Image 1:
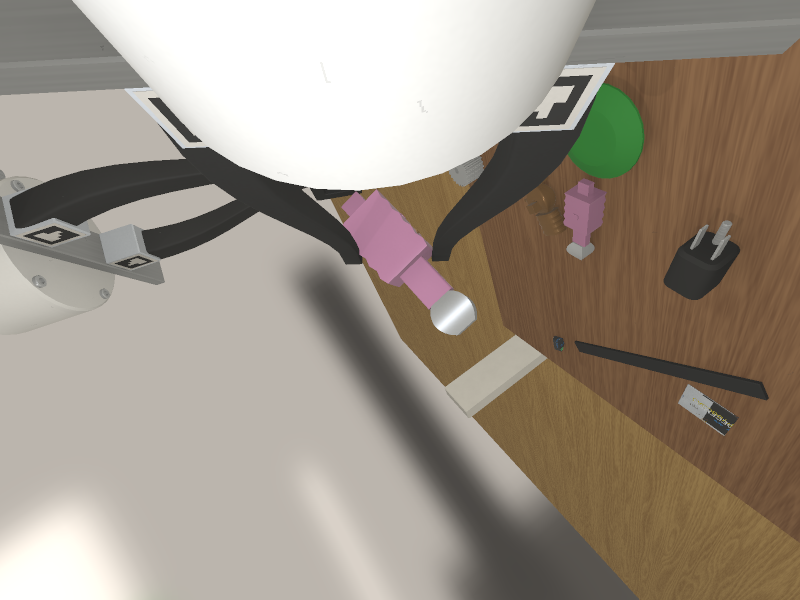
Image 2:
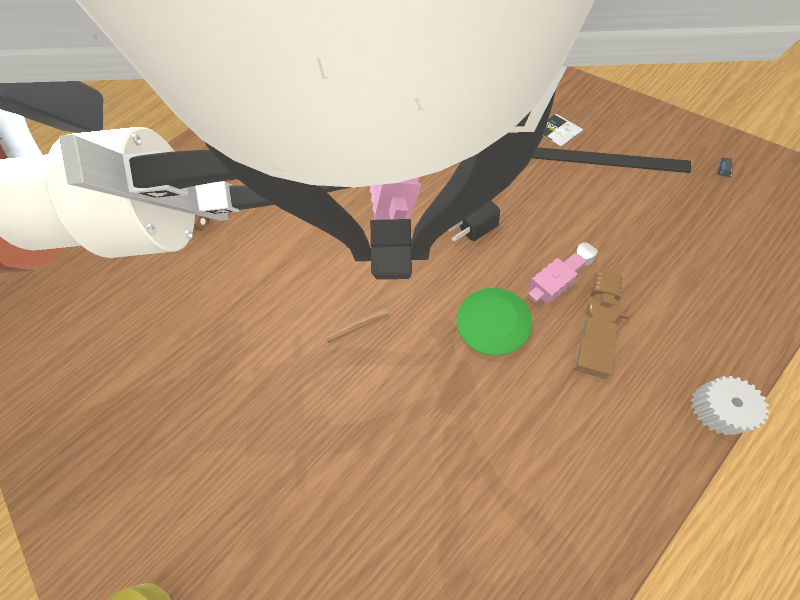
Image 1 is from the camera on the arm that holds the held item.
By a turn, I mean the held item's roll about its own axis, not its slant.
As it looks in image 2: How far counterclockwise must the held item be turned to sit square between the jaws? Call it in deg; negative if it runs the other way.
18

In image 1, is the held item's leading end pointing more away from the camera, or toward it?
Away

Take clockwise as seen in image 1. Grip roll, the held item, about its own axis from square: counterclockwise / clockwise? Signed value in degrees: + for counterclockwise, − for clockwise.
18

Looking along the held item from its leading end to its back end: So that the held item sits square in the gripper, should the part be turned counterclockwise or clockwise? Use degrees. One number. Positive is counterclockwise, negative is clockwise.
18
